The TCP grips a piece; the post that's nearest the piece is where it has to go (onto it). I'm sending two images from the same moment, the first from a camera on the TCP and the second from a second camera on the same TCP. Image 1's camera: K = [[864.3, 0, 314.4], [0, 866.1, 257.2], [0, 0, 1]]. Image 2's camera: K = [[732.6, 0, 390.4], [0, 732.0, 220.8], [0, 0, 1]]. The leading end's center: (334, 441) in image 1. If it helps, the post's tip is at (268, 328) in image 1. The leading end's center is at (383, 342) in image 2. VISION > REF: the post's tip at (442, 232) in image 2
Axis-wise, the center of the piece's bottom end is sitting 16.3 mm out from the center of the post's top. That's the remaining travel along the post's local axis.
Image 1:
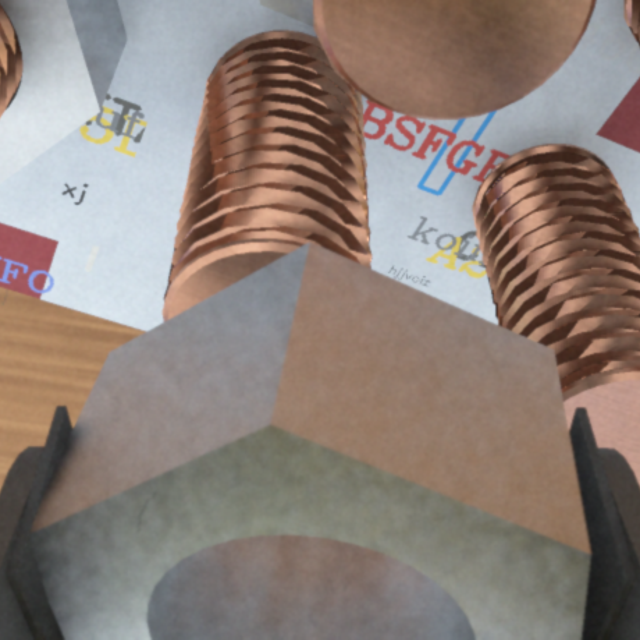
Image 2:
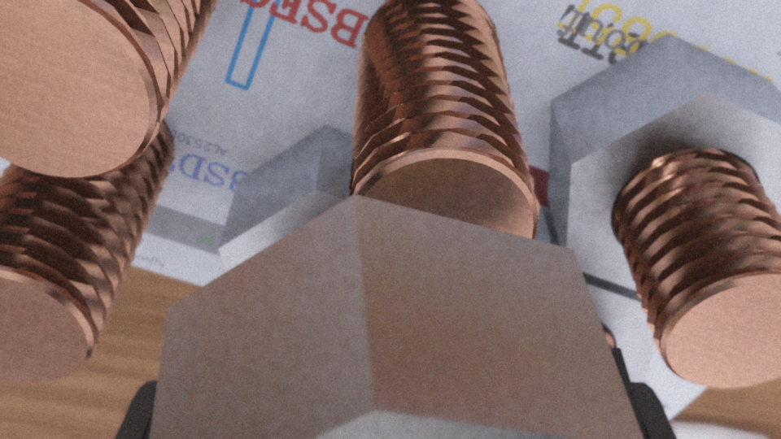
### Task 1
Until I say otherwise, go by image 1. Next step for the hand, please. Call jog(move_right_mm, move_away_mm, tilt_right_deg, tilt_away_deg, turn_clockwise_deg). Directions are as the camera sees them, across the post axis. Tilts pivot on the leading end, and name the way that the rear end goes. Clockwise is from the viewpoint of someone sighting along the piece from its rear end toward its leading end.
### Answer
jog(-6.9, 1.7, 6, 6, 0)
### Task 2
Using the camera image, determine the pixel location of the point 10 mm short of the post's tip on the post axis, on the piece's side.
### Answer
(264, 399)
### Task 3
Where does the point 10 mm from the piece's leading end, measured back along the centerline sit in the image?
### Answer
(323, 528)
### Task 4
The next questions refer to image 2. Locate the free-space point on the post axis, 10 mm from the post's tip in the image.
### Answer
(447, 290)
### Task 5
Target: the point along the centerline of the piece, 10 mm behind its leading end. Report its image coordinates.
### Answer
(392, 429)
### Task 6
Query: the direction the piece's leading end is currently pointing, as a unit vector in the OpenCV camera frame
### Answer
[-0.10, -0.71, 0.69]
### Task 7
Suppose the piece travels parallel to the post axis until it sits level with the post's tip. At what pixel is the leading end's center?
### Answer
(385, 241)
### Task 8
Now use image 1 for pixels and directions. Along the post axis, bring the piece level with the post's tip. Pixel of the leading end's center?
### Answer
(333, 318)
